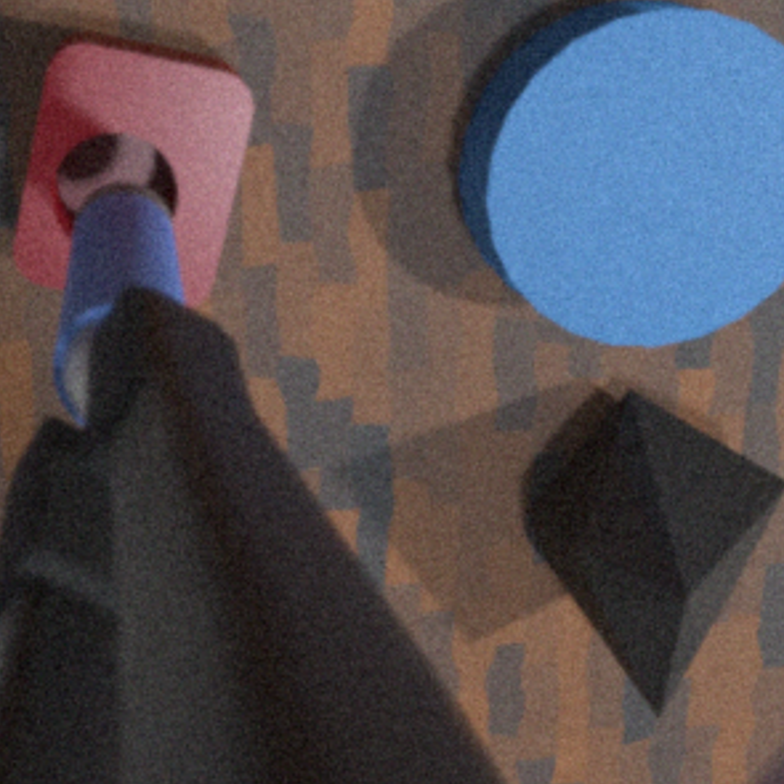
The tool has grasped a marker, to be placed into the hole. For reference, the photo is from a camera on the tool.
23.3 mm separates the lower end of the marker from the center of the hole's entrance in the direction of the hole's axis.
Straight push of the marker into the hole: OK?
Yes. It's lined up and straight, so guide it straight in.
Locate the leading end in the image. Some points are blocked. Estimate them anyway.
[123, 228]
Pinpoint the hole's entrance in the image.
[114, 195]
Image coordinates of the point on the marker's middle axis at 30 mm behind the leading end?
[123, 272]
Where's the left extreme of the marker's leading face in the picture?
[79, 228]
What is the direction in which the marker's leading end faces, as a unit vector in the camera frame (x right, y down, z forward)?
[0.00, -0.28, 0.96]
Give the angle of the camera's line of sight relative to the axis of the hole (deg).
12°
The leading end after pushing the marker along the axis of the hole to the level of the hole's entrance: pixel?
[122, 200]
